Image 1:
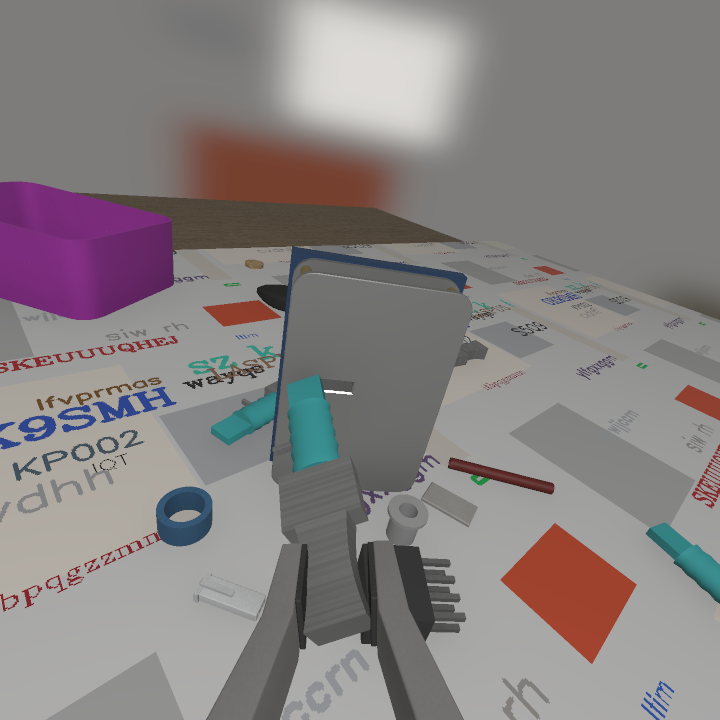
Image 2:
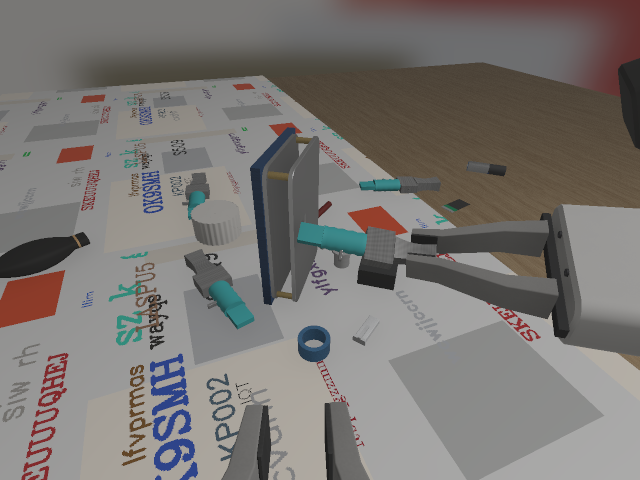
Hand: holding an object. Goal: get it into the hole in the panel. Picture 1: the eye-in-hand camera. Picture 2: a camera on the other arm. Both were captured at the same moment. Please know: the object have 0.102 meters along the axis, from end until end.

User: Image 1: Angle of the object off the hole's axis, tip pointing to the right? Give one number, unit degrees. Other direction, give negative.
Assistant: -5
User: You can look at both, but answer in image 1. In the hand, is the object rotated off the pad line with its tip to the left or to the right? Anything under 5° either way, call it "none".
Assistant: Left
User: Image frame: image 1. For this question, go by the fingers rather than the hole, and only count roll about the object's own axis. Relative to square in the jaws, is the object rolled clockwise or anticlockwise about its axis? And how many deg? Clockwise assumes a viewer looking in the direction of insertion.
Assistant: Anticlockwise, 14°
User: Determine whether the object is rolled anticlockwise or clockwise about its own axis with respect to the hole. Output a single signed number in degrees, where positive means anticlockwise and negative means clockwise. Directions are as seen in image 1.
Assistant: 27
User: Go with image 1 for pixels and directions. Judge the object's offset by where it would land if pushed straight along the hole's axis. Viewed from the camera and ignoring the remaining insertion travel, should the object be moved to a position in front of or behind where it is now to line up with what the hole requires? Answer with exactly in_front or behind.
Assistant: behind
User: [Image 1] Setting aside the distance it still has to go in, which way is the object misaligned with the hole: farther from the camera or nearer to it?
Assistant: Nearer
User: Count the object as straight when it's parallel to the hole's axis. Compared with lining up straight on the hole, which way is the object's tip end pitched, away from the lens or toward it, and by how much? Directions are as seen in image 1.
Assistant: Toward the lens, 10°
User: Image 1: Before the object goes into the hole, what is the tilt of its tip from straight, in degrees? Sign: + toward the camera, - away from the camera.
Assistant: +10°
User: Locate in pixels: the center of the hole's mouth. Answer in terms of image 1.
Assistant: [335, 386]
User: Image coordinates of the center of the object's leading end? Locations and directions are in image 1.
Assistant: [304, 382]
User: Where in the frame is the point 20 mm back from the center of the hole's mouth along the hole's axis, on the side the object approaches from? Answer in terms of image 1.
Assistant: [338, 412]
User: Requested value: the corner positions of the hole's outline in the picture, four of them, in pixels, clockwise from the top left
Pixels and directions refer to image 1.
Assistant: [319, 379], [353, 383], [351, 393], [317, 390]
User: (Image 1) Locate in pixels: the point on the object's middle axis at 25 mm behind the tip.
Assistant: [310, 423]
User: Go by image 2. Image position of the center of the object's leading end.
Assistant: [298, 232]
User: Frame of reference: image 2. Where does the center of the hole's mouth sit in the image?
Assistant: [302, 223]
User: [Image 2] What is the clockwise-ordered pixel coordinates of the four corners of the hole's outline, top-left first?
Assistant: [305, 214], [305, 220], [300, 231], [300, 225]
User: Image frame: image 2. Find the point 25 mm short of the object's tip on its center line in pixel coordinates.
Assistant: [331, 238]
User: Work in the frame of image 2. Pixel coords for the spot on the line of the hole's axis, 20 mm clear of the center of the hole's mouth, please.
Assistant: [327, 226]
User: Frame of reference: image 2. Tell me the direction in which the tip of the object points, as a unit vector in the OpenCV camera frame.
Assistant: [-0.98, -0.19, -0.01]
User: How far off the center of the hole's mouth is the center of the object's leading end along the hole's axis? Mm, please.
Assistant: 0.9 mm
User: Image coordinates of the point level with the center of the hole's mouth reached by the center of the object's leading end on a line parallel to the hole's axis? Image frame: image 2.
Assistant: [297, 231]
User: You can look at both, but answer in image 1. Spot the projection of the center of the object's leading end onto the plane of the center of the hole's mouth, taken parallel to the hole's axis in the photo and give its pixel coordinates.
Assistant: [304, 381]
